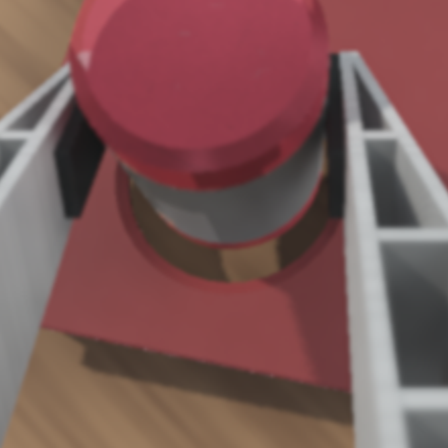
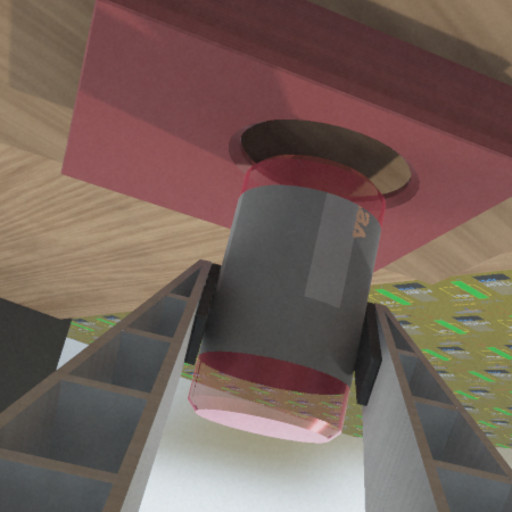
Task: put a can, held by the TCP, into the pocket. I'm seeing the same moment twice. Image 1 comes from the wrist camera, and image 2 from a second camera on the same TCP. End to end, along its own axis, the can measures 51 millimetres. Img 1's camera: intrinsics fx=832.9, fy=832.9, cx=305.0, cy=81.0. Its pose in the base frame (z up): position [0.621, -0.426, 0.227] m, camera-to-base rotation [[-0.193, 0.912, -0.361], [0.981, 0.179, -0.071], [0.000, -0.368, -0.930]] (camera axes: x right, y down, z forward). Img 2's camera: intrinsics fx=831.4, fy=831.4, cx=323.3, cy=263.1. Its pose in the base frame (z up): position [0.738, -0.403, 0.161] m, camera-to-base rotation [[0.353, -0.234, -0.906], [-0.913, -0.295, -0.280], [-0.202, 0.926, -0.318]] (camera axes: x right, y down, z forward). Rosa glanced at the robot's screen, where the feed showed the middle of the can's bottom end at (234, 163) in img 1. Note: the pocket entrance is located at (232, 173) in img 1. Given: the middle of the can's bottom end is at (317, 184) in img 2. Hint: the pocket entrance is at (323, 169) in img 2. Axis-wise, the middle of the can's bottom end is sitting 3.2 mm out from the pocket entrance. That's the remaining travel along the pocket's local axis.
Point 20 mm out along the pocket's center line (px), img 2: (303, 258)

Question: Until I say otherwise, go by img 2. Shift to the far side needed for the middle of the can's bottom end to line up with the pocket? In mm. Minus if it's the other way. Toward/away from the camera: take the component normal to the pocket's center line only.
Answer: -0.8

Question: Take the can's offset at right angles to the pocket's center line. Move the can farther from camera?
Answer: No
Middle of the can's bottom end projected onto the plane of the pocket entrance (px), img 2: (320, 170)
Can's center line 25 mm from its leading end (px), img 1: (219, 114)
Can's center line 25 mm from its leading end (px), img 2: (291, 297)

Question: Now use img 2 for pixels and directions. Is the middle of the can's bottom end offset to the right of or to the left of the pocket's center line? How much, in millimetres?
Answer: Left, 0.6 mm
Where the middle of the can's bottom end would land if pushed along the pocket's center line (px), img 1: (235, 168)
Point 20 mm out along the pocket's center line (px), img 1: (221, 138)
